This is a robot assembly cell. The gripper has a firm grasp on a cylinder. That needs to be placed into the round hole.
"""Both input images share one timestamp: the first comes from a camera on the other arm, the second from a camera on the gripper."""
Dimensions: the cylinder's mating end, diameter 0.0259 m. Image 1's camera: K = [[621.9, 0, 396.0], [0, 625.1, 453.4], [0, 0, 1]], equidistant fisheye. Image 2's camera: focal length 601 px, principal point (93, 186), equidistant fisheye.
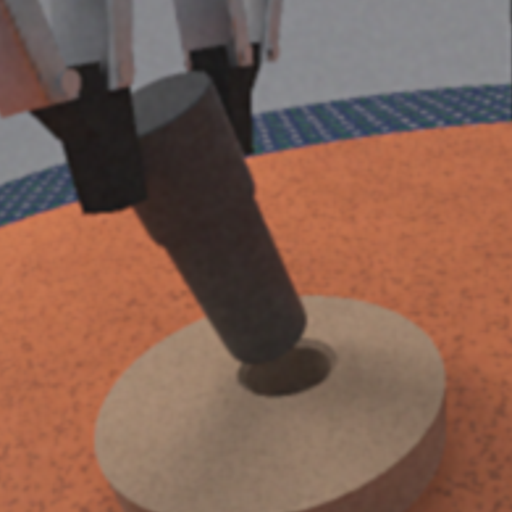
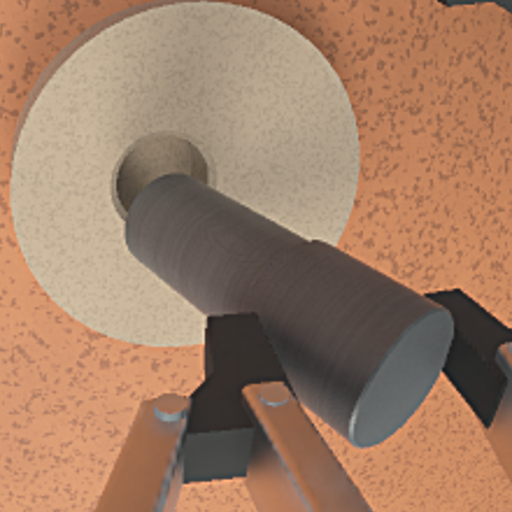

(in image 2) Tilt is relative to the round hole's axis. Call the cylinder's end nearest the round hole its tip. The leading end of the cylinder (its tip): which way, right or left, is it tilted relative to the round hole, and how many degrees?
Left, 19°
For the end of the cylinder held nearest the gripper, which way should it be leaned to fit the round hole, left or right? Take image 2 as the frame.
left
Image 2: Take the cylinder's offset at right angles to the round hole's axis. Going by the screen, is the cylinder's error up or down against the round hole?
The error is down on the screen.
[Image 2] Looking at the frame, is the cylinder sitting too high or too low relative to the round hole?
Too low
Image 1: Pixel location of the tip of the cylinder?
(265, 328)
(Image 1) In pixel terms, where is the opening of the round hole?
(286, 365)
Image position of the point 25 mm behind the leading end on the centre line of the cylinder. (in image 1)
(233, 269)
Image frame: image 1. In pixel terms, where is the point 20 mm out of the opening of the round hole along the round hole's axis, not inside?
(274, 307)
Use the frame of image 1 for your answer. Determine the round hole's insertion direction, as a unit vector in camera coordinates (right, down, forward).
[0.07, 0.73, 0.68]
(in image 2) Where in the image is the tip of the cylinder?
(167, 220)
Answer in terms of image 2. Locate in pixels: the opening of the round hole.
(165, 184)
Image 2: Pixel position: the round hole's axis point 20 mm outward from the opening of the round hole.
(185, 212)
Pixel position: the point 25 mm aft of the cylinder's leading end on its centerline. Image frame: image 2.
(227, 260)
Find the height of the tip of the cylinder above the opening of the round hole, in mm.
11.1 mm
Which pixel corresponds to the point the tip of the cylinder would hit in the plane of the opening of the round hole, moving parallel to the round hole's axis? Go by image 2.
(157, 204)
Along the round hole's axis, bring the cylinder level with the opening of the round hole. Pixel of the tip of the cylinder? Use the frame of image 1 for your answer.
(272, 359)
